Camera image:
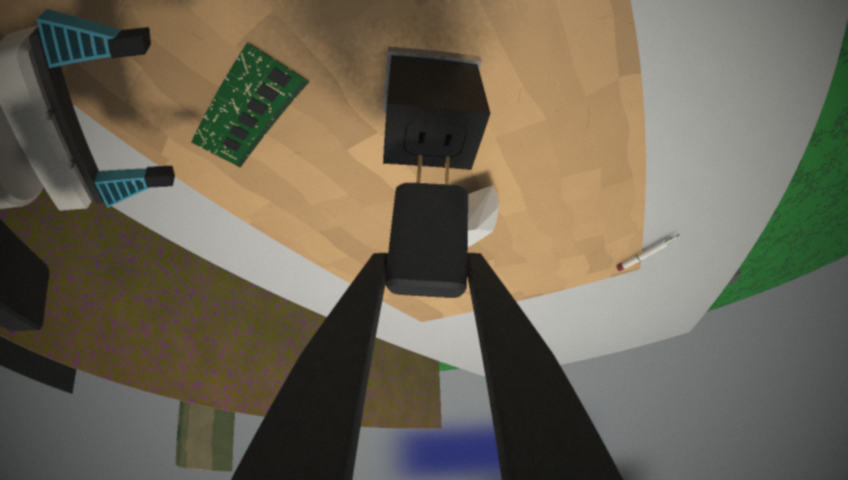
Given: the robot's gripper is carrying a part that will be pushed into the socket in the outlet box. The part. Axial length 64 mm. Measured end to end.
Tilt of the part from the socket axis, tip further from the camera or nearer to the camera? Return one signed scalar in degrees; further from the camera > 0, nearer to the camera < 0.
-7
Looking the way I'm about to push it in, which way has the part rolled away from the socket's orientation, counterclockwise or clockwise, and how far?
Counterclockwise, 7°.
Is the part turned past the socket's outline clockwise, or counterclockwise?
counterclockwise
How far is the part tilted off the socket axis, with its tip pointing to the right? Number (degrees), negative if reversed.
+6
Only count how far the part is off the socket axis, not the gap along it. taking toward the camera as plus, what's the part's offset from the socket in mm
-4 mm
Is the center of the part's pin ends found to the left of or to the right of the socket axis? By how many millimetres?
Left, 1 mm
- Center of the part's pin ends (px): (434, 159)
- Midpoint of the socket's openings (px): (434, 139)
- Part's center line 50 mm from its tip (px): (427, 259)
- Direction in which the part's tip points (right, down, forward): [0.06, -0.92, 0.39]
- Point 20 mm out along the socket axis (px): (436, 169)
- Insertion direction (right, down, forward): [-0.03, -0.86, 0.50]
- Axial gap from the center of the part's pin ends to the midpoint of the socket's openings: 9 mm
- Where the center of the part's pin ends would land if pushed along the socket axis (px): (433, 146)
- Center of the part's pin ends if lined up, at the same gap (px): (435, 152)
